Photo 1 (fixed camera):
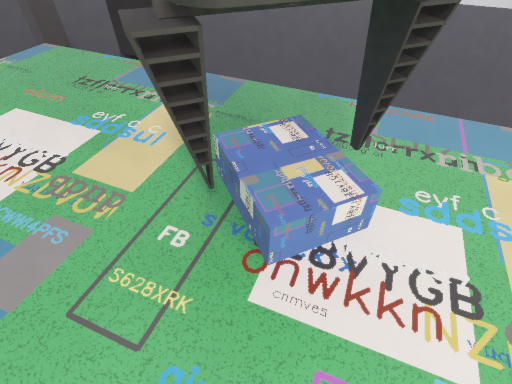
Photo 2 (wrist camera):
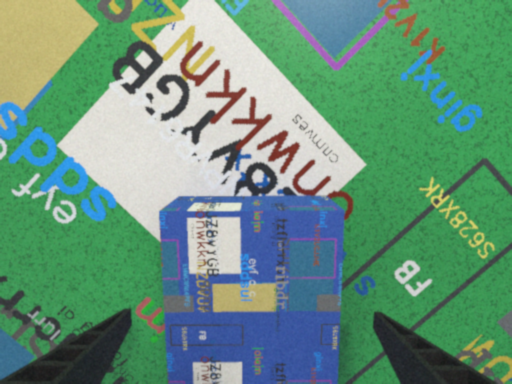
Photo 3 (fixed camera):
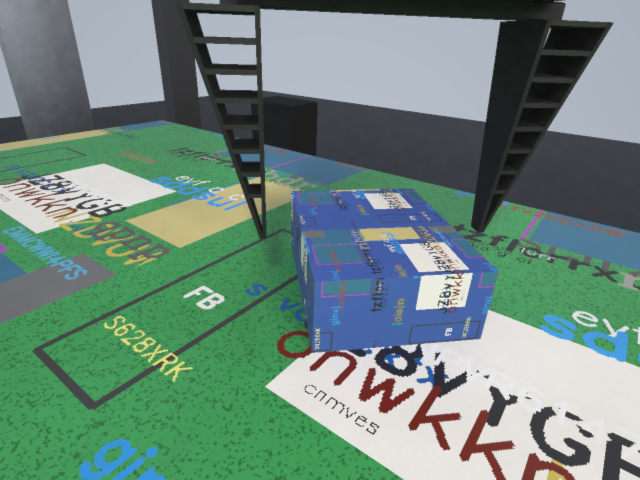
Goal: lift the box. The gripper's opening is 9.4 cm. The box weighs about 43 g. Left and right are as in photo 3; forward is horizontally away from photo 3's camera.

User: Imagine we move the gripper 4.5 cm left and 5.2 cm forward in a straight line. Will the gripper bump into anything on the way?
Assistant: Yes.
